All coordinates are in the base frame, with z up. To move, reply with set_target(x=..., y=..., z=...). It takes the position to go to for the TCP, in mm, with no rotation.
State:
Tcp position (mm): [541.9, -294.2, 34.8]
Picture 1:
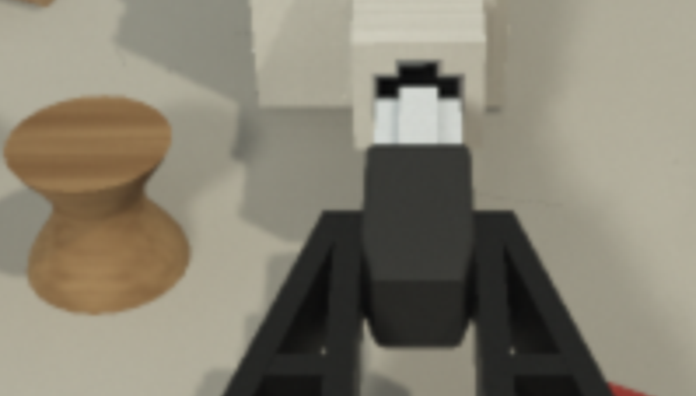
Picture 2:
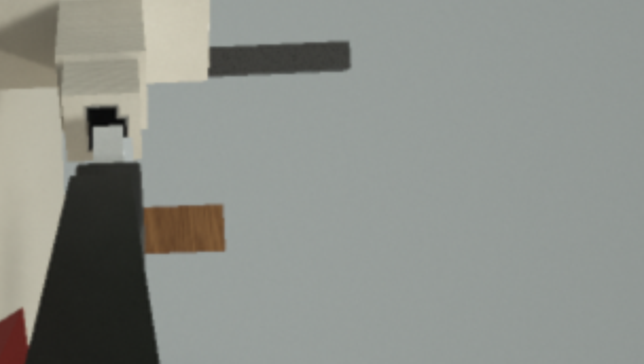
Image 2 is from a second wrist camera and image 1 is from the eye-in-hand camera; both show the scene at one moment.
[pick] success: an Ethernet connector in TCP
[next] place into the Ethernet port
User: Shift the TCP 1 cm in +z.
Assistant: set_target(x=541.9, y=-294.2, z=44.8)
